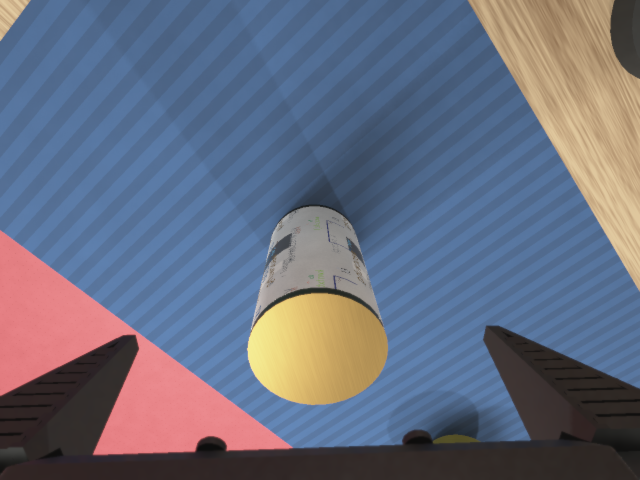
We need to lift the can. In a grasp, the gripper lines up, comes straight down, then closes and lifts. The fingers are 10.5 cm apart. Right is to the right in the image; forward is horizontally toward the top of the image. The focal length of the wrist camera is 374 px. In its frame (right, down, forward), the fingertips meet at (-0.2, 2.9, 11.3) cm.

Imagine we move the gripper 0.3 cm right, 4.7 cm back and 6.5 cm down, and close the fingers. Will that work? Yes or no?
Yes

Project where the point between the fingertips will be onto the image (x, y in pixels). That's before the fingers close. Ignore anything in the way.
(317, 328)

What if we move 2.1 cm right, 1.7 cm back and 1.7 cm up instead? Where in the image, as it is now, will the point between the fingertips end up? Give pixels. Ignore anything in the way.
(388, 422)

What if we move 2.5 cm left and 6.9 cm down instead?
(258, 243)

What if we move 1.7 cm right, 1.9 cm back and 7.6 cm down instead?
(344, 271)

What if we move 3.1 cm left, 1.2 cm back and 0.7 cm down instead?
(218, 355)
